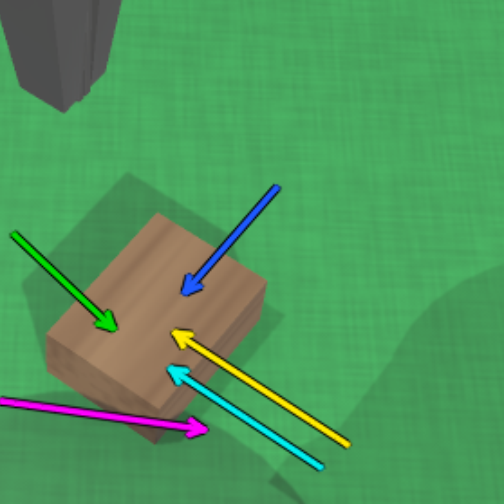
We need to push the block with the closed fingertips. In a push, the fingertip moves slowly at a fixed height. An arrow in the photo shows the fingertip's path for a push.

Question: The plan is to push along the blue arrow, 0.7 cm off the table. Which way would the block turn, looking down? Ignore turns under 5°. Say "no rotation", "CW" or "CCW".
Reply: no rotation
